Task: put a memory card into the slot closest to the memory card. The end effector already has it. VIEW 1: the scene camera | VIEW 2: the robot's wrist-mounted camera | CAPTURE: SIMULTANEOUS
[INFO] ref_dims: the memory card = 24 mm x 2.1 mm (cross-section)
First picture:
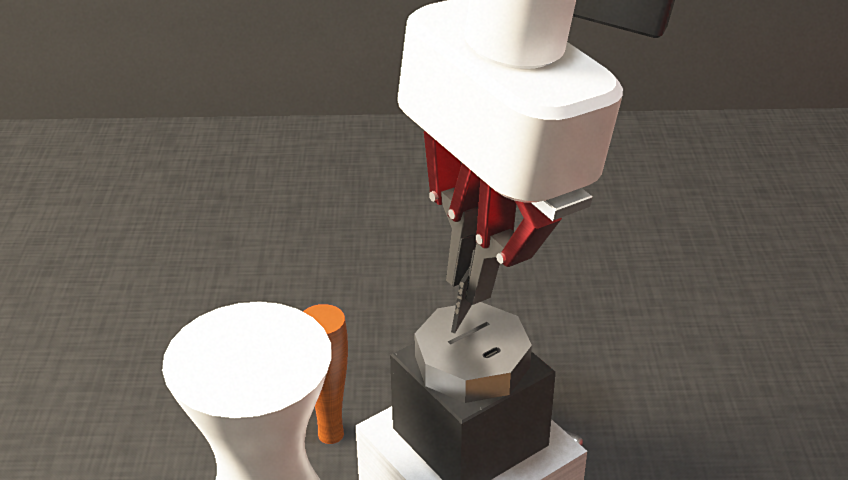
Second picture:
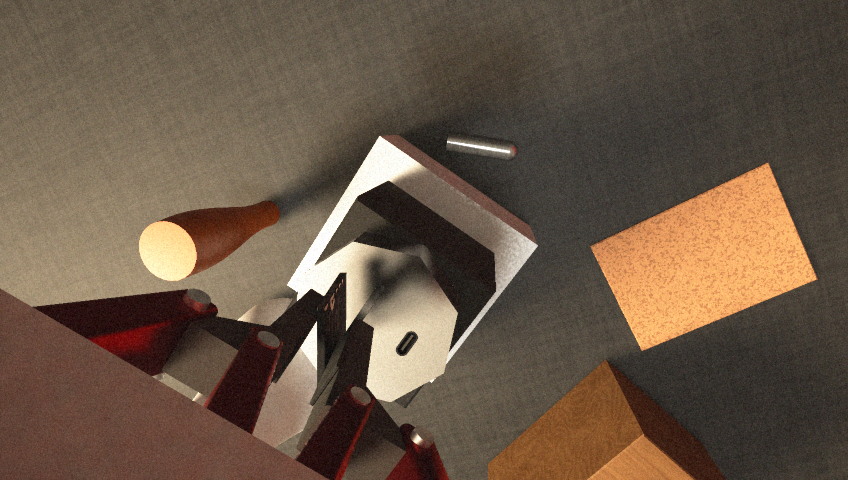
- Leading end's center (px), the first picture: (461, 318)
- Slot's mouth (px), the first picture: (468, 332)
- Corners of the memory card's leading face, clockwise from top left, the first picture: (468, 303), (472, 304), (454, 334), (450, 332)
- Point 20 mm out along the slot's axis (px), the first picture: (469, 301)
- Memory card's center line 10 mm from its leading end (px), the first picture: (464, 303)
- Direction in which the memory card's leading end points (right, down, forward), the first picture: [-0.12, 0.78, 0.62]
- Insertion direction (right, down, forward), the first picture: [0.01, 0.80, 0.61]
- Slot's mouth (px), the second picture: (362, 313)
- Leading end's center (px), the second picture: (343, 308)
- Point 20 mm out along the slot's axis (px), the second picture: (344, 339)
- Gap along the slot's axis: 0.5 cm
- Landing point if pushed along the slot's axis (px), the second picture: (347, 303)
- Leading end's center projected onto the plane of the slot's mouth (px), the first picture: (461, 326)
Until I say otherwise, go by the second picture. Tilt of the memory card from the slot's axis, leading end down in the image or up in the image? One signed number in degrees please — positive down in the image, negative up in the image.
1.4
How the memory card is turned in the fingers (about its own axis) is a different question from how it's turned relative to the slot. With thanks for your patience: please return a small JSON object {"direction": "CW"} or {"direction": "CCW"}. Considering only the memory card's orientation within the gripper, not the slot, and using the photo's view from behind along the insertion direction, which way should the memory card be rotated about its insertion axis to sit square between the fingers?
{"direction": "CW"}
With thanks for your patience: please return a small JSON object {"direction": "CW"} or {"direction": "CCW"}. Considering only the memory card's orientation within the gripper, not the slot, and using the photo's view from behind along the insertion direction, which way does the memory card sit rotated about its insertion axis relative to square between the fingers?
{"direction": "CCW"}
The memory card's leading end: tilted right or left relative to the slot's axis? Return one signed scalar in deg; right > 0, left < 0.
-7.0
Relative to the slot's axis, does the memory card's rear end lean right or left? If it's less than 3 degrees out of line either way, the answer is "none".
Right
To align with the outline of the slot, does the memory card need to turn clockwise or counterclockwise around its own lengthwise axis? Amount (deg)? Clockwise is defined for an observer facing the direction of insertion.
31.3 degrees clockwise
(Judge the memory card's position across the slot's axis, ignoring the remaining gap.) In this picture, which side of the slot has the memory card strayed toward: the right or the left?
It has strayed toward the left.
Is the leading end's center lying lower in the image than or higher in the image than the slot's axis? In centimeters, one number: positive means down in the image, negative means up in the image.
-0.3
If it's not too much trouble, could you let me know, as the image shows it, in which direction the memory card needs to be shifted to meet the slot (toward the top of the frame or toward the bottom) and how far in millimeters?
Toward the bottom of the frame, 3 mm
